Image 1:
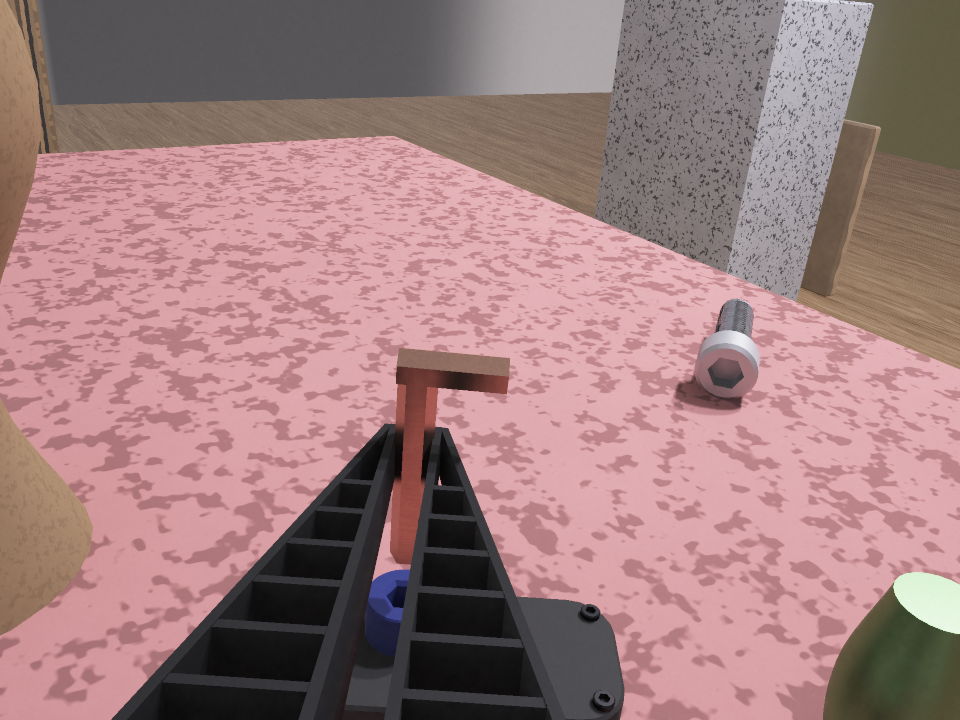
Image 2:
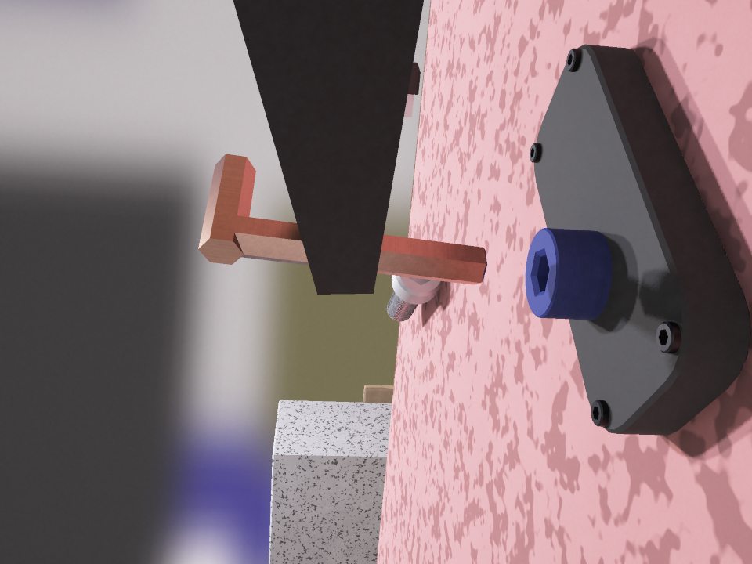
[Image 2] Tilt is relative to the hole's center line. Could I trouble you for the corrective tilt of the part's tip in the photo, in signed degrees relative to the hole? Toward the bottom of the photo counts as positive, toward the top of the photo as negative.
-4°
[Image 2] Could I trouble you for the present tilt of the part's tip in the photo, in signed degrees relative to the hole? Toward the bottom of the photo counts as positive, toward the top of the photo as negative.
+4°
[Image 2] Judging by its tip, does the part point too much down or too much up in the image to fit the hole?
down
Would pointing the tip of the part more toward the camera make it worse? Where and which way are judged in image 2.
No
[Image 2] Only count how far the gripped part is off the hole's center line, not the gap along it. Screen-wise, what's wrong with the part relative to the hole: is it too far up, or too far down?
It's too far up on the screen.
